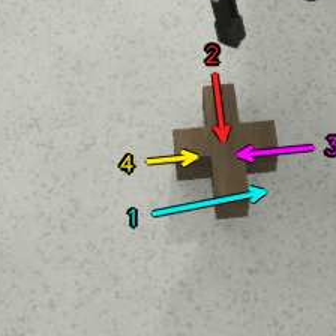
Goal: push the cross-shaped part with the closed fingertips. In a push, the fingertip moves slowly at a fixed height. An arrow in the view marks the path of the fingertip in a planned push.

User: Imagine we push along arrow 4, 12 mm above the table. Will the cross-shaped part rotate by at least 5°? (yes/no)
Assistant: no
